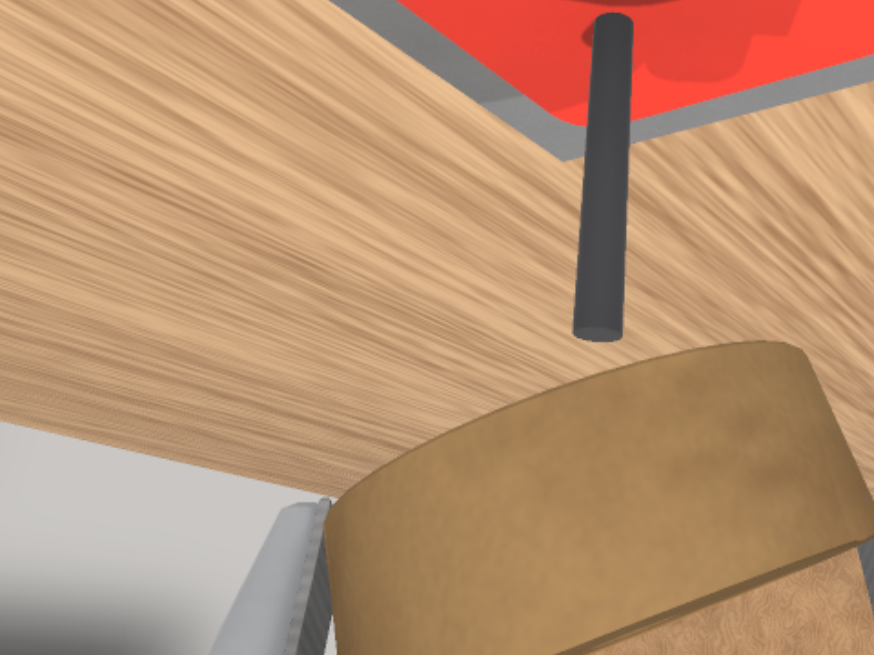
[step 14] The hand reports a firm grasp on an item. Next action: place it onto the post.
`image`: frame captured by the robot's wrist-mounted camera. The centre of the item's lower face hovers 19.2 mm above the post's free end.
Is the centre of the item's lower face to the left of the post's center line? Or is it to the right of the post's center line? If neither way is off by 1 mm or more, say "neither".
left
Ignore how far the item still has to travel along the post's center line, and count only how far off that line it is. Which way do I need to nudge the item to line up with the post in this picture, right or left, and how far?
Right, 1.5 mm
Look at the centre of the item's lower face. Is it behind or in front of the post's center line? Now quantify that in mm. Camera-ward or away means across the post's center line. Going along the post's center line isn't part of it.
in front, 33.6 mm
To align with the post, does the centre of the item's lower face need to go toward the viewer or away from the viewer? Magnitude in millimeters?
away, 33.6 mm
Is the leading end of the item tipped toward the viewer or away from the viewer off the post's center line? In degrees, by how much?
away, 1 degree
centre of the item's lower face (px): x=577, y=446
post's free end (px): x=597, y=334
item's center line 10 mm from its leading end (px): x=613, y=575
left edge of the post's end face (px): x=572, y=333
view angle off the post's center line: 74 degrees
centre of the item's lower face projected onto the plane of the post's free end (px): x=590, y=237
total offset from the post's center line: 33.6 mm
